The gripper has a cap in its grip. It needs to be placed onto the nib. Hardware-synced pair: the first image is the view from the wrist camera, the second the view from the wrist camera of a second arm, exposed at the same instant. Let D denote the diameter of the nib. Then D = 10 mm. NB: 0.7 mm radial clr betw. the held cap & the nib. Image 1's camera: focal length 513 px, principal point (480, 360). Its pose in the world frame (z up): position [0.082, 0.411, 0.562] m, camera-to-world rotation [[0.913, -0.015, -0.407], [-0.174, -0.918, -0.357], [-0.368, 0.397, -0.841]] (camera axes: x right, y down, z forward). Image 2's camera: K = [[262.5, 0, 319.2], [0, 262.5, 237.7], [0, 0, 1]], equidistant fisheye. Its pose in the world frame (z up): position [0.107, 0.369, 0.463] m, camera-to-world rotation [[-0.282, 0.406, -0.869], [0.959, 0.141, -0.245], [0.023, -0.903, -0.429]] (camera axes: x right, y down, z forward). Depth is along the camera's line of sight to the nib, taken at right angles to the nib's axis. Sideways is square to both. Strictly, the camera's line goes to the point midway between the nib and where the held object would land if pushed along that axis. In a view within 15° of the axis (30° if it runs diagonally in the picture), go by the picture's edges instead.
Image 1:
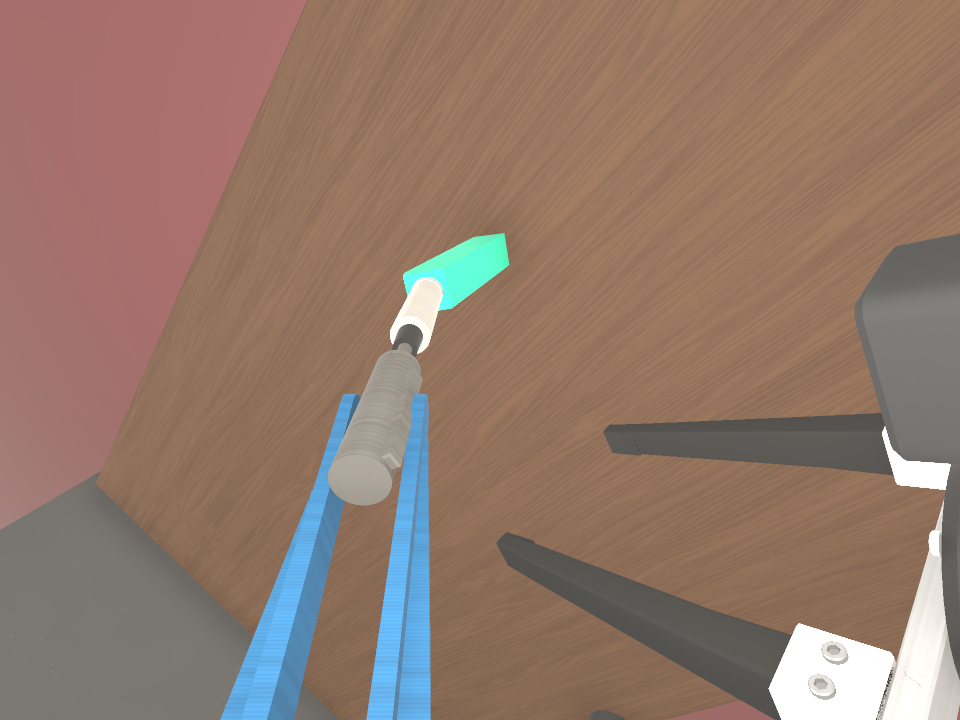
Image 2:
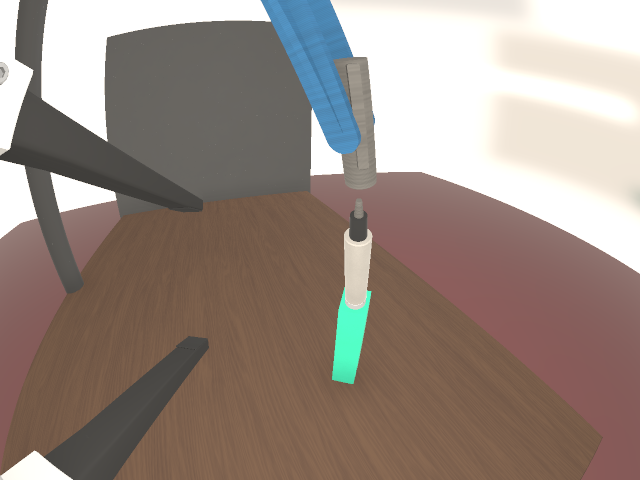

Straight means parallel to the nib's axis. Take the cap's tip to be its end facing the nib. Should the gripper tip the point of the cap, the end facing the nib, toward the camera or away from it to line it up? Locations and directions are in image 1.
Away from it
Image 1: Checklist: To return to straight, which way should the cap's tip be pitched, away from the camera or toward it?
The tip should be pitched 5° away from the camera.
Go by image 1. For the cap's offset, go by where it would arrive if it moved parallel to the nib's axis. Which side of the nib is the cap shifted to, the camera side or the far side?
The camera side, 1.4 mm.
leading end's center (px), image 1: (398, 369)
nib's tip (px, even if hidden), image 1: (400, 359)
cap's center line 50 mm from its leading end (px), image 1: (363, 471)
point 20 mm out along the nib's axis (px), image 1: (391, 383)
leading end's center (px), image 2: (360, 181)
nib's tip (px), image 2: (359, 200)
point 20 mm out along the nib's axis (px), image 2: (359, 164)
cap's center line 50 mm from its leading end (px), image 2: (348, 67)
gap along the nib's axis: 12.0 mm
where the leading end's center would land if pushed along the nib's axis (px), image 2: (360, 201)
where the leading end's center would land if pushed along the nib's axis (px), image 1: (403, 356)
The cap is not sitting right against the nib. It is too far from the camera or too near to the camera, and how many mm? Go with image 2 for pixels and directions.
Too near to the camera, by 1.3 mm.
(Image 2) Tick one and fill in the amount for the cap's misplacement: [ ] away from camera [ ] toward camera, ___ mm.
Toward camera, 1.3 mm
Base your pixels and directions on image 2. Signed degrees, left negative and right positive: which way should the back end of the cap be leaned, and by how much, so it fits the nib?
+5°
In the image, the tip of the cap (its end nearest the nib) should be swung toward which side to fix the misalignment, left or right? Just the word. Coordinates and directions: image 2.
left
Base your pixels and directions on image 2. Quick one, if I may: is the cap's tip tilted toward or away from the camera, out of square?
Toward
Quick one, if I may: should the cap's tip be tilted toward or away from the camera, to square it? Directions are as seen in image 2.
Away
